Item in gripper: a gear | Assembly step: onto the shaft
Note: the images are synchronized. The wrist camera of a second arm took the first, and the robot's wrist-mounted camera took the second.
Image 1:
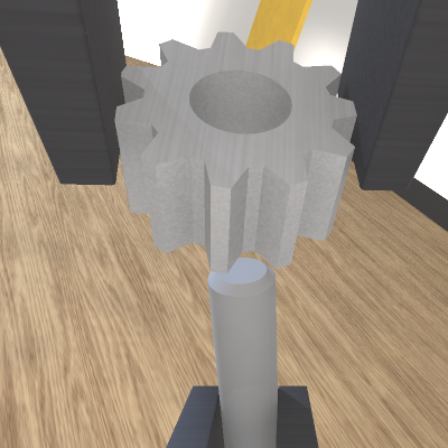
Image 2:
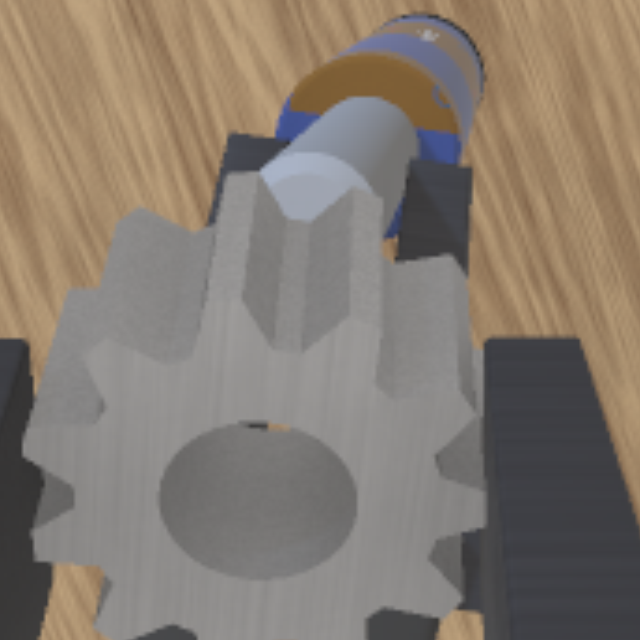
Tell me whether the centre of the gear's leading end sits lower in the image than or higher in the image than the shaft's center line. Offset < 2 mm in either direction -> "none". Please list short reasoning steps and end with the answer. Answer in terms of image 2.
Leading end at [272, 358], shaft at [306, 227]
Gap along the axis ≈ 15.6 mm
Pushed straight on, it lands at [304, 305]
Its miss has a component of 77.9 px toward the bottom of the picture
Scale that way ≈ 13.91 px/mm
Offset = 77.9 / 13.91 = 5.6 mm
=> lower

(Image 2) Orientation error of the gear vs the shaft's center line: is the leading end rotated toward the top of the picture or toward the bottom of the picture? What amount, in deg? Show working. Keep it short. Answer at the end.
Leading end at [272, 358]
10 mm back along its center line: [262, 462]
If it were straight, that would be at [247, 400]
The difference has a component of 65.1 px toward the bottom of the picture
At about 17.29 px/mm, that's 65.1 / 17.29 = 3.8 mm
Its tail end leans asin(3.8 / 10) = 22° that way, so its leading end points toward the top of the picture
=> up, 22°

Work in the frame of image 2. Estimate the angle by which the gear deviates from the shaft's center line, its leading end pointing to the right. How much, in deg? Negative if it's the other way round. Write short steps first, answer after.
Leading end at [272, 358]
10 mm back along its center line: [262, 462]
If it were straight, that would be at [247, 400]
The difference has a component of 13.0 px to the right
At about 17.32 px/mm, that's 13.0 / 17.32 = 0.8 mm
Its tail end leans asin(0.8 / 10) = 5° that way, so its leading end points to the left
=> -5

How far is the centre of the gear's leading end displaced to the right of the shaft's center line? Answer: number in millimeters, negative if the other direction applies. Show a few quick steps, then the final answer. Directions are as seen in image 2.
Leading end at [272, 358], shaft at [306, 227]
Gap along the axis ≈ 15.6 mm
Pushed straight on, it lands at [304, 305]
Its miss has a component of 2.0 px to the left
Scale that way ≈ 13.9 px/mm
Offset = 2.0 / 13.9 = 0.1 mm
=> -0.1
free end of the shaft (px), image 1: [241, 270]
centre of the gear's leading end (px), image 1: [236, 189]
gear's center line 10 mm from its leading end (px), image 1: [239, 126]
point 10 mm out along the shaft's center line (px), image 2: [287, 253]
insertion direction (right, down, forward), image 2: [0.09, -0.04, 1.00]
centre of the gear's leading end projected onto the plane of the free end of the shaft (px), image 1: [242, 290]
